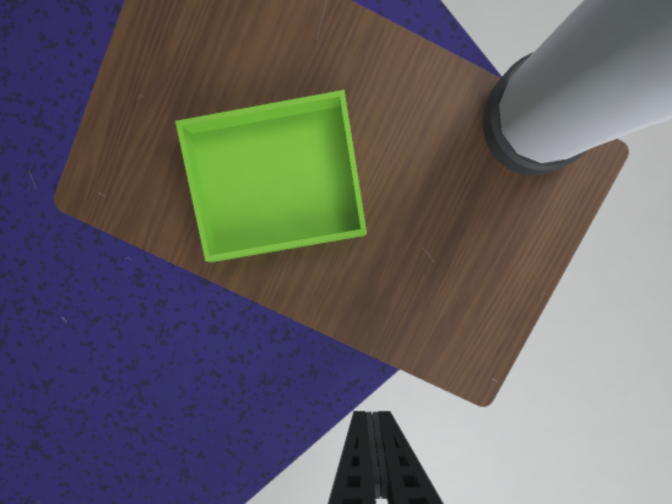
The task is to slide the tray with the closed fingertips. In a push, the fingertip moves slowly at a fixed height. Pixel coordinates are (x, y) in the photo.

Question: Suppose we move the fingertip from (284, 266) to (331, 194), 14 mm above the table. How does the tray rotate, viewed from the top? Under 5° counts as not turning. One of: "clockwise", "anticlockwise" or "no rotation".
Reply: anticlockwise

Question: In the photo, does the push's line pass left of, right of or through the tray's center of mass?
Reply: Right of it

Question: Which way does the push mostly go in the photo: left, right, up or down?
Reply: up
